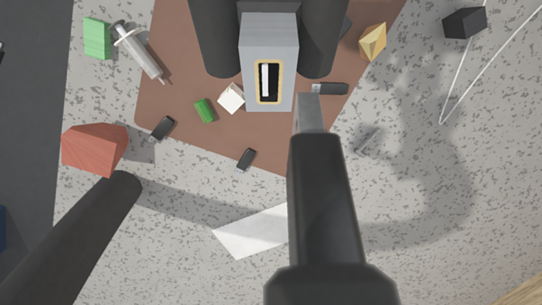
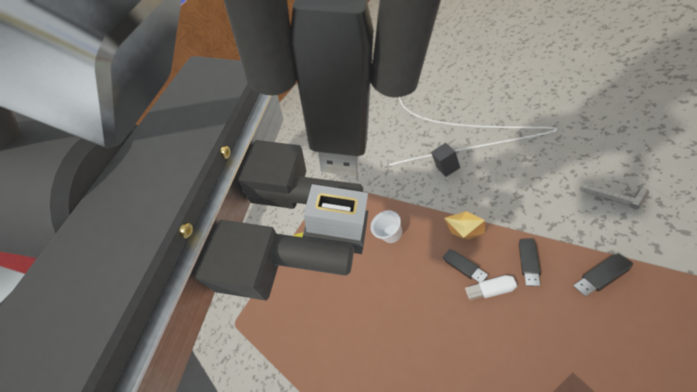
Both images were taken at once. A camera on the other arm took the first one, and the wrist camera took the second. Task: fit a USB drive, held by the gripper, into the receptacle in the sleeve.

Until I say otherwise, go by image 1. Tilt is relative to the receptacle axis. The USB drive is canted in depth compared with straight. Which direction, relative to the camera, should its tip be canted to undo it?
Toward the camera
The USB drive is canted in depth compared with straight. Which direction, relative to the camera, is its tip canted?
Away from the camera
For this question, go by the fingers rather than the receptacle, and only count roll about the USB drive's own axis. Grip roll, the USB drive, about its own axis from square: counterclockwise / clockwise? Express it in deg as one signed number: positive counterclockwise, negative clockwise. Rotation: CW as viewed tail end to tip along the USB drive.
-10
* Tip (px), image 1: (304, 112)
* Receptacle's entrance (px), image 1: (268, 84)
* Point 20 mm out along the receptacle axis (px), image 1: (268, 154)
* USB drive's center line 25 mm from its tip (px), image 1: (316, 225)
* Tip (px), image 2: (339, 169)
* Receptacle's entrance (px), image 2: (336, 203)
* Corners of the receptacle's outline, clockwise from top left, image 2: (320, 195), (355, 200), (353, 212), (317, 206)
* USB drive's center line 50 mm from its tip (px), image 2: (330, 5)
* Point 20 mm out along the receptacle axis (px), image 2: (336, 167)
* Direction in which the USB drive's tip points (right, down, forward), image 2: [0.00, 0.54, 0.84]
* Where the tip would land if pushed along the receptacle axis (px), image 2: (339, 184)
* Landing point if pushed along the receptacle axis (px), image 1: (301, 83)
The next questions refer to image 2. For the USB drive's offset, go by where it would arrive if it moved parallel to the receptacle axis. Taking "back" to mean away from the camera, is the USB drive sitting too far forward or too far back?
too far back
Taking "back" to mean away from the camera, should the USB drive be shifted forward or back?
forward
